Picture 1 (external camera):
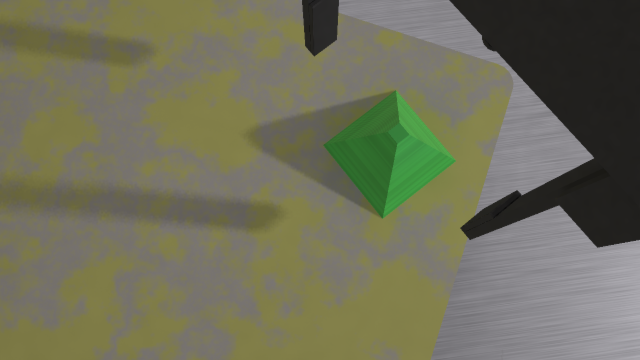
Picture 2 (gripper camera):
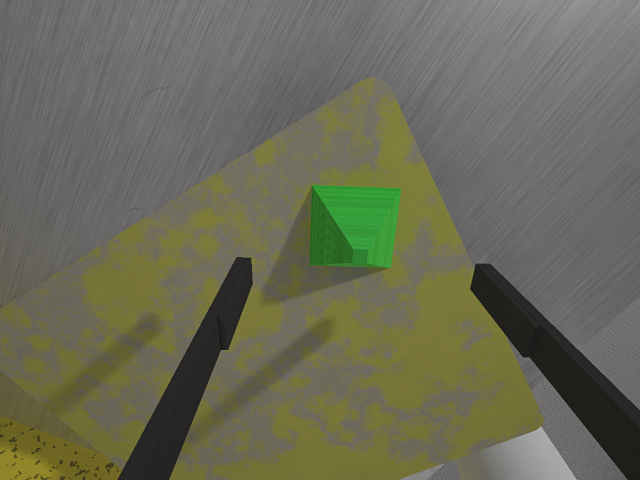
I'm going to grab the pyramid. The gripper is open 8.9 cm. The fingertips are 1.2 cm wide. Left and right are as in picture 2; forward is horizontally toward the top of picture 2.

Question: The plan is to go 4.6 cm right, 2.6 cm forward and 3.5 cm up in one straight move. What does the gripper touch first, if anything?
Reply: Nothing
